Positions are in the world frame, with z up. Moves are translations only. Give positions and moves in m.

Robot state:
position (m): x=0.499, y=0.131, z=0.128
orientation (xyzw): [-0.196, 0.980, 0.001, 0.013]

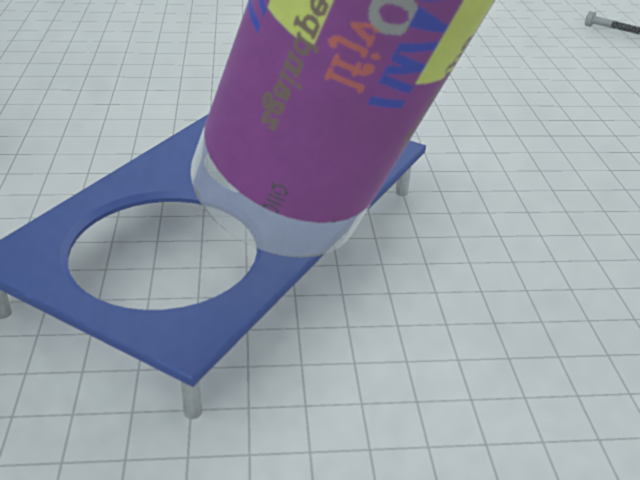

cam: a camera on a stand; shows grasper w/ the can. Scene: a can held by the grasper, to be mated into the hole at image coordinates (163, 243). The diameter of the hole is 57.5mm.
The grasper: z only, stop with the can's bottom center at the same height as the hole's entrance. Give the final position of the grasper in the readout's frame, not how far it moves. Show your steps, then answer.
Now at x=0.499, y=0.131, z=0.128
Move by x=0.000, y=0.000, z=-0.028
x: 0.499 + 0.000 = 0.499
y: 0.131 + 0.000 = 0.131
z: 0.128 - 0.028 = 0.100
So: x=0.499, y=0.131, z=0.100

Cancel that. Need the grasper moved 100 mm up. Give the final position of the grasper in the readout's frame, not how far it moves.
x=0.499, y=0.131, z=0.228

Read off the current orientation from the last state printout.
[-0.196, 0.980, 0.001, 0.013]
